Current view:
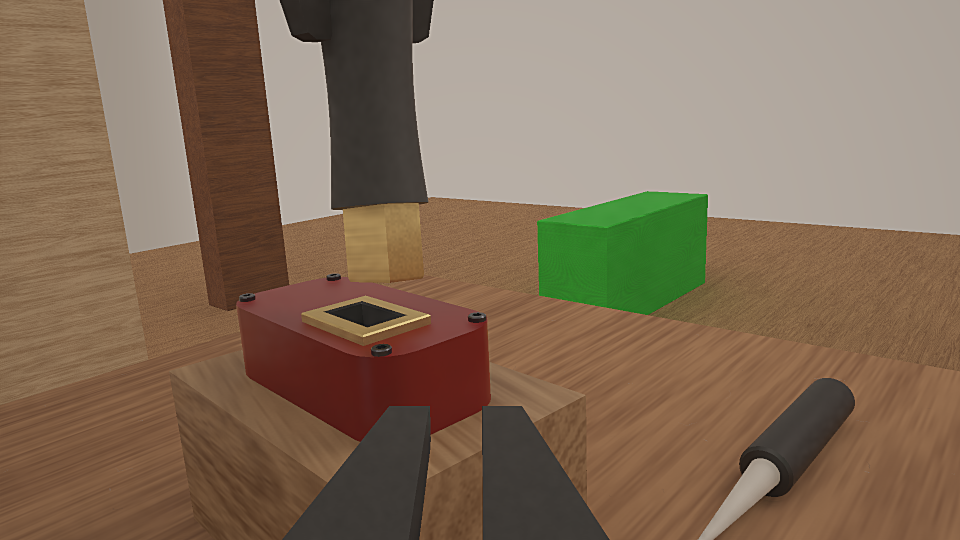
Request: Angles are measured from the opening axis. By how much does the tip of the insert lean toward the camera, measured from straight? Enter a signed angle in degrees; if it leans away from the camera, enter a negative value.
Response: 10.4°
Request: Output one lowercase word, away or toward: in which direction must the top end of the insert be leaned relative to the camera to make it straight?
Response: toward
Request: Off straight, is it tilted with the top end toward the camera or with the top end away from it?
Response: Top away
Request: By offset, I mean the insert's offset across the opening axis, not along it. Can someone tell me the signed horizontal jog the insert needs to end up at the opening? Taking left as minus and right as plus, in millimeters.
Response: -6.4 mm
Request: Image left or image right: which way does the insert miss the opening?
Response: Image right
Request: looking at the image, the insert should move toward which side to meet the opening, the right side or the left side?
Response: the left side
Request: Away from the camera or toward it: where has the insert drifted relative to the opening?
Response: Away from it
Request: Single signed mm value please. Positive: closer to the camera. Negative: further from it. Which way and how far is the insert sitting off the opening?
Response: -1.6
